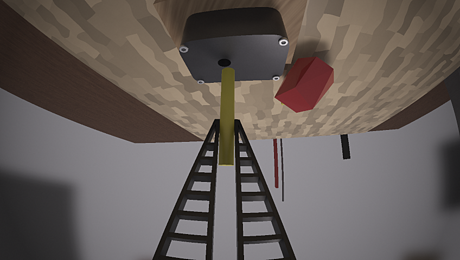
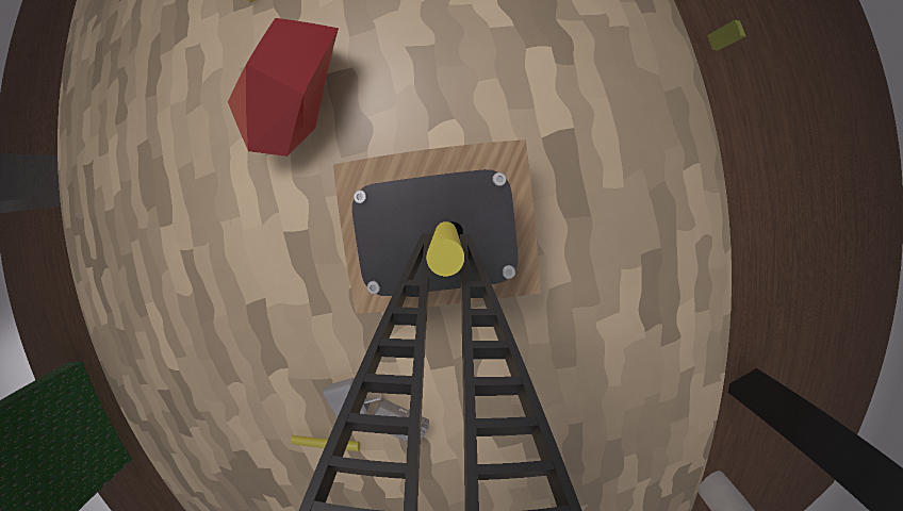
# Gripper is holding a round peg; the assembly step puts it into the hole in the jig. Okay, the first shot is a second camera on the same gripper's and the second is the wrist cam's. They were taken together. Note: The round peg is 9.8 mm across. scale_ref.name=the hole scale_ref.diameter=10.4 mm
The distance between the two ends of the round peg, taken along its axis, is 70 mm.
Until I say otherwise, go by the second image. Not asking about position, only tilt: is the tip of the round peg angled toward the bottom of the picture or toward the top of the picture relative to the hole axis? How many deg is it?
0°
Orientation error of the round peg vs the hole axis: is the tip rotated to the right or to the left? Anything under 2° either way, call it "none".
none
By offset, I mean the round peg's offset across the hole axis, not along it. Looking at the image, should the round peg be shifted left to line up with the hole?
No
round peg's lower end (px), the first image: (228, 71)
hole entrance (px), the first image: (224, 62)
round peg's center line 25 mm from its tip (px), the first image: (227, 100)
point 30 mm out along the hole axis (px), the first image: (223, 96)
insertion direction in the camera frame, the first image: [0.00, -0.96, 0.27]
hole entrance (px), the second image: (452, 232)
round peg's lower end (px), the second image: (445, 232)
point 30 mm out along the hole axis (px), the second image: (453, 239)
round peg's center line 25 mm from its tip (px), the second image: (445, 238)
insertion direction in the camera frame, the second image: [0.00, -0.16, 0.99]
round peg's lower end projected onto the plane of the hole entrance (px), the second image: (446, 230)
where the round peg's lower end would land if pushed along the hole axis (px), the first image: (228, 63)
